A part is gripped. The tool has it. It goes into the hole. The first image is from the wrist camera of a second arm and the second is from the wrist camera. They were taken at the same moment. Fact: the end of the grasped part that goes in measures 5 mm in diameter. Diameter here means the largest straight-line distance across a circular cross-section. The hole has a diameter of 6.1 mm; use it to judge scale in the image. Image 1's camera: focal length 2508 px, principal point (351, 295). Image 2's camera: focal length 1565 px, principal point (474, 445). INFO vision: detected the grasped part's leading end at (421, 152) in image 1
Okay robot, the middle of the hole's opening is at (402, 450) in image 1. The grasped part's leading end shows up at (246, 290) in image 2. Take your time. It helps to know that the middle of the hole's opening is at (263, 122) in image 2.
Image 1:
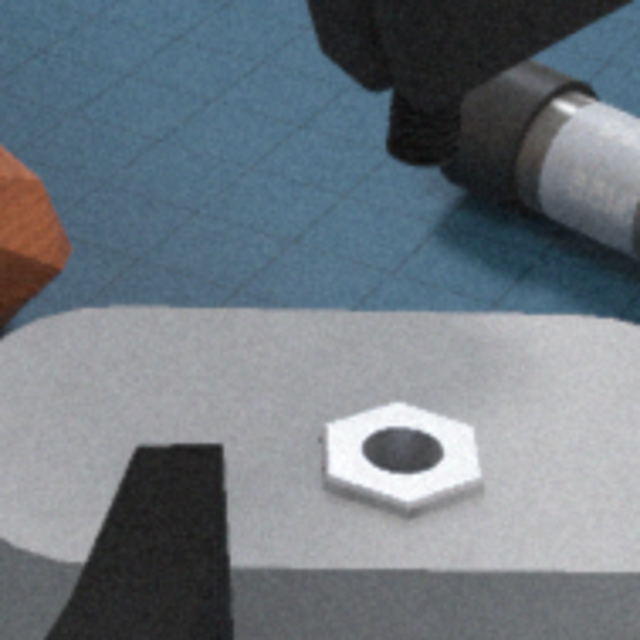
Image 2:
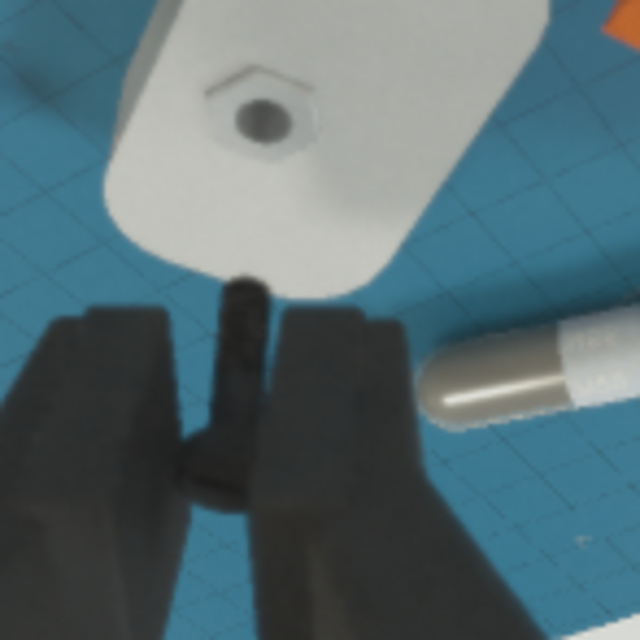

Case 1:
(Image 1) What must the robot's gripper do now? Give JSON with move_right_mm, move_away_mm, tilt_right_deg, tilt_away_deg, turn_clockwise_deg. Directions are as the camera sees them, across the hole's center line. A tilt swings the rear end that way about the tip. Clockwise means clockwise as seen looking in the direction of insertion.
{"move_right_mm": 0.3, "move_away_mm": 0.0, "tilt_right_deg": -2, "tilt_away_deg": -1, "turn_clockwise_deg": 0}
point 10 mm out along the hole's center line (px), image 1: (411, 333)
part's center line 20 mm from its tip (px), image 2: (231, 463)
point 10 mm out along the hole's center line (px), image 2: (256, 188)
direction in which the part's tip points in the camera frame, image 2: [-0.02, -0.82, 0.57]
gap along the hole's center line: 0.0244 m
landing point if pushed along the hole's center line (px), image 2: (264, 120)
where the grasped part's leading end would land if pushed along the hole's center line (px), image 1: (398, 450)

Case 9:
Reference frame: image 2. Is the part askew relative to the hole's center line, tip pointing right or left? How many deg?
left, 1 degree
